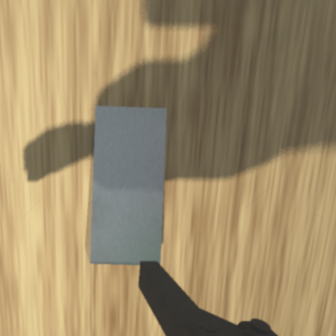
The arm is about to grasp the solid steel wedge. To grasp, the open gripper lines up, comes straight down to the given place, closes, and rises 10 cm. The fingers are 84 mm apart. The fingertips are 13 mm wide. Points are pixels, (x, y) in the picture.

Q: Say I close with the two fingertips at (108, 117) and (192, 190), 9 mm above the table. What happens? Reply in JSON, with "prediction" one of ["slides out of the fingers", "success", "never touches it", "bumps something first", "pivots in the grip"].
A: {"prediction": "slides out of the fingers"}
